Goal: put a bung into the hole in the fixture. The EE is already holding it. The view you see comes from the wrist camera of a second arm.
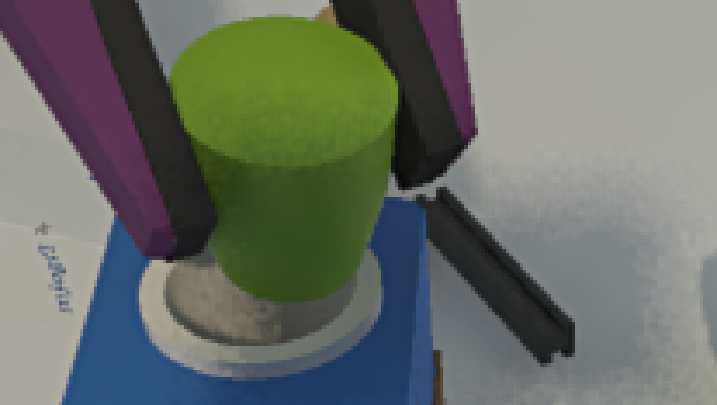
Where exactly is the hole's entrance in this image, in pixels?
(260, 284)
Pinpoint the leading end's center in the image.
(289, 250)
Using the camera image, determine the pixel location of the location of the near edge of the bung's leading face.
(296, 303)
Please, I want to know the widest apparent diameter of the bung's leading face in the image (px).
147 px
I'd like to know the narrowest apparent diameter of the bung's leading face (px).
103 px
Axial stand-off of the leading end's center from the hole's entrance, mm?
6.3 mm
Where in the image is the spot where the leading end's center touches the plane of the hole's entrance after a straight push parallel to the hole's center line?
(293, 282)
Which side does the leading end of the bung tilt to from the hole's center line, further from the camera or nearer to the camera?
further
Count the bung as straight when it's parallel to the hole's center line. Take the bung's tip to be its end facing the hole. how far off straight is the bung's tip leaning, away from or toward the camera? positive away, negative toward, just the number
+8°
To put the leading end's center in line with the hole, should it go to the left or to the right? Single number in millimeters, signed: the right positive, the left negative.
-5.2
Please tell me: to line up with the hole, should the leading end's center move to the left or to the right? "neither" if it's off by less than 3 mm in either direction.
left
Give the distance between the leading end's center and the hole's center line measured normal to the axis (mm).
5.2 mm
